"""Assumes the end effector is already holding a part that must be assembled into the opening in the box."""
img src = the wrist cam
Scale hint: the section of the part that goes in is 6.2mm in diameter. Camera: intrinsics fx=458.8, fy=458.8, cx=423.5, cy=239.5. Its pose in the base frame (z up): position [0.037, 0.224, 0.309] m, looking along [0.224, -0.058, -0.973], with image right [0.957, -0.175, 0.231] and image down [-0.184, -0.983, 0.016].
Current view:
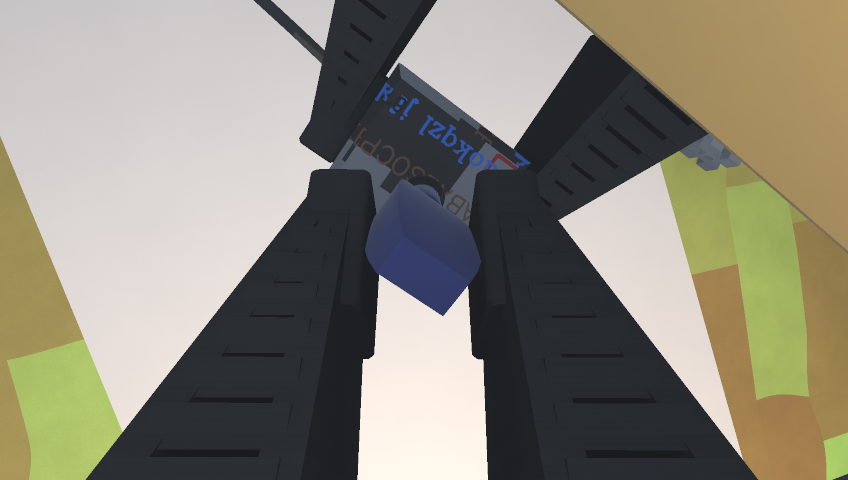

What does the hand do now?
Swing the part's back end 2.9° toward the bottom of the picture, pivoting on its tip. Then guide it straight in.
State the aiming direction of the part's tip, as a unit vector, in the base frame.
[0.26, 0.23, -0.94]
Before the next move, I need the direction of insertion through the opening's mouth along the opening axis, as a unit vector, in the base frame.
[0.27, 0.28, -0.92]
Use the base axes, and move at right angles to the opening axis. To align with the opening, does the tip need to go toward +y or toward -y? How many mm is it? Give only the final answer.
+y, 0.1 mm
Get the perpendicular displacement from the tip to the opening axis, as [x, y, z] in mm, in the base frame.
[0.1, 0.1, 0.1]
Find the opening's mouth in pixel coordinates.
[422, 197]
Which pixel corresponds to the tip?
[421, 202]
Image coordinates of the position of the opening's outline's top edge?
[422, 177]
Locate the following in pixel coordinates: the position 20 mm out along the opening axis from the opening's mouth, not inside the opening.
[422, 236]
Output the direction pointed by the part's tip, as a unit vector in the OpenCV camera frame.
[-0.01, -0.29, 0.96]
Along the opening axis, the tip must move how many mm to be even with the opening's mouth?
Hard to tell when looking along the axis: roughly 0 to 11 mm. A look from the side would help.
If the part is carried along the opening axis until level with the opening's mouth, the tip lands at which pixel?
[421, 198]
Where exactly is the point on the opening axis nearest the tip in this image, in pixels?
[422, 201]
